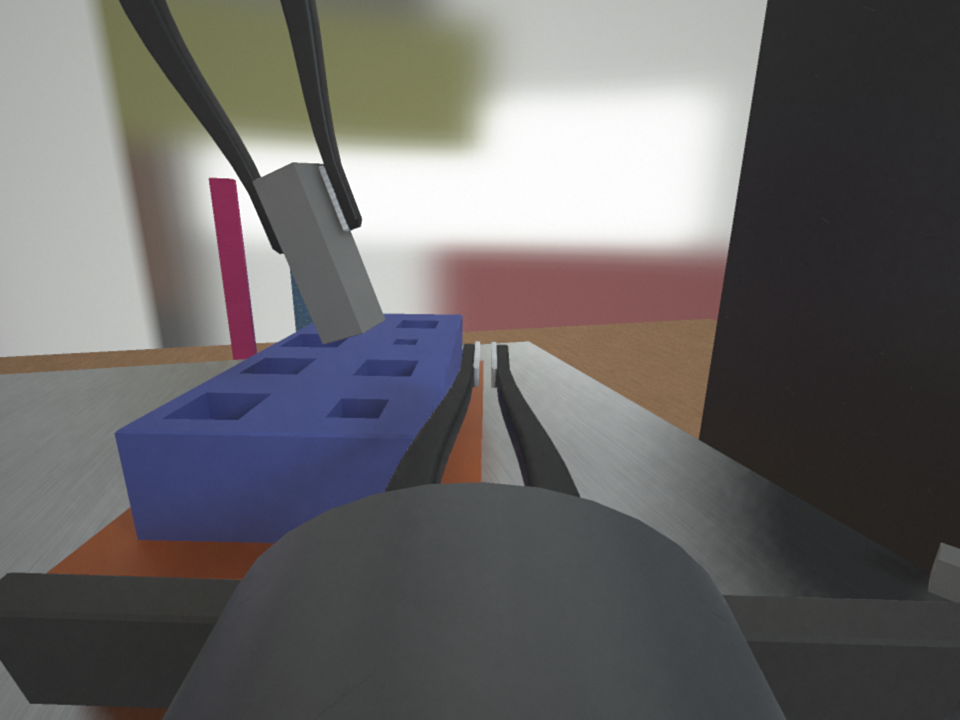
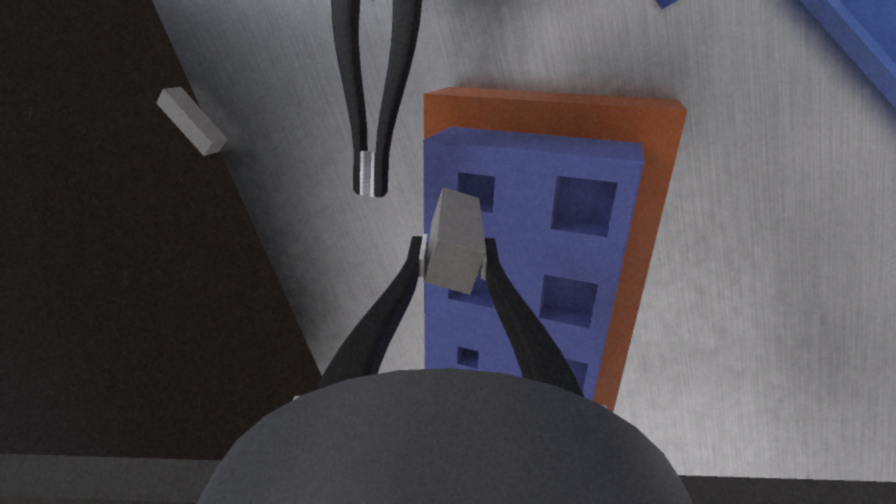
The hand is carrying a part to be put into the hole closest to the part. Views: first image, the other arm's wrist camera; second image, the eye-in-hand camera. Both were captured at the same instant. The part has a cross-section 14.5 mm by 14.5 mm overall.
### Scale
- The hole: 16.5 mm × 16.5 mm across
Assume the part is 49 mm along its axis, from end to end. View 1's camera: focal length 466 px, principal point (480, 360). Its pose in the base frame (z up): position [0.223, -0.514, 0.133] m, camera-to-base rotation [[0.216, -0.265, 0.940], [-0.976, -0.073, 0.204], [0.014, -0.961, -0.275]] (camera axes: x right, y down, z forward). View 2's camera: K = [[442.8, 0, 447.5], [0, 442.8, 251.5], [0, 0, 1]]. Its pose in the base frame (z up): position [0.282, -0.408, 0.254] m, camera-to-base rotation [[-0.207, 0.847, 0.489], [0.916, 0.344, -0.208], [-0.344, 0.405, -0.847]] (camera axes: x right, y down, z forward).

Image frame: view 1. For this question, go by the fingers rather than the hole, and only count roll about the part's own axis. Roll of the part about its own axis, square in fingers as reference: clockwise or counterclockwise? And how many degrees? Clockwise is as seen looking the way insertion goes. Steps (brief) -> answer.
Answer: Across its tip, its midline runs from (336, 337) to (374, 326)
Square in the fingers, that would run from (333, 339) to (377, 325)
So it's rolled about 16° clockwise
So: 16° clockwise

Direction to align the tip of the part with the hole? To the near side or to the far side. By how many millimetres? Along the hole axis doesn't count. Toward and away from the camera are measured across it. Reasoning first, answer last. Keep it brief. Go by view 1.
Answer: View 1: tip at (355, 332), hole at (359, 407)
View 2: tip at (455, 209), hole at (475, 192)
Let g be the gap along the axis, d the offset away from view 1's camera, and s the offset to the right in view 1
s ≈ 0.3 mm
In view 1 it looks 23.3 mm out along the axis: 0.93 g + 0.36 d = 23.3
In view 2 it looks -0.9 mm across the axis (down is positive): 0.83 d - 0.56 s = -0.9
Solving: g = 25.4 mm, d = -0.9 mm
So: 0.9 mm to the far side

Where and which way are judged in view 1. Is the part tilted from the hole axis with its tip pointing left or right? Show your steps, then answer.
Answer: Tip at (355, 332)
30 mm back along its center line: (316, 236)
If it were straight, that would be at (349, 231)
The difference has a component of 33.8 px left
At about 3.59 px/mm, that's 33.8 / 3.59 = 9.4 mm
Its back end leans asin(9.4 / 30) = 18° that way, so its tip points right
So: Right

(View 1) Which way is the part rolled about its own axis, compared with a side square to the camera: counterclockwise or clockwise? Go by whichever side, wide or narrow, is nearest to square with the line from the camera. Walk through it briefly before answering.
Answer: Across its tip, its midline runs from (336, 337) to (374, 326)
Square to the camera, that would run from (332, 340) to (377, 323)
So it's rolled about 35° clockwise
So: Clockwise

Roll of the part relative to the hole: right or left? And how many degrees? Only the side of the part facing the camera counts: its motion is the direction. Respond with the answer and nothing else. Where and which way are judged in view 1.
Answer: 16° left

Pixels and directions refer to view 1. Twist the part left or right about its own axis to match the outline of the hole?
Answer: Right
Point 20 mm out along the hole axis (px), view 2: (460, 207)
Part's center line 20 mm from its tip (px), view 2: (454, 229)
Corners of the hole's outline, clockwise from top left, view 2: (458, 172), (495, 176), (492, 213), (457, 208)
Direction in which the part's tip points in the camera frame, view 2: [0.02, -0.43, 0.90]
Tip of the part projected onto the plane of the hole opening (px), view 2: (474, 190)
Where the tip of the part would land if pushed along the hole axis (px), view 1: (359, 408)

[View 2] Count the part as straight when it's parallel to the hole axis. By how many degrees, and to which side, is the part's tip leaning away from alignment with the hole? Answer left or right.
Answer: 19 degrees, left
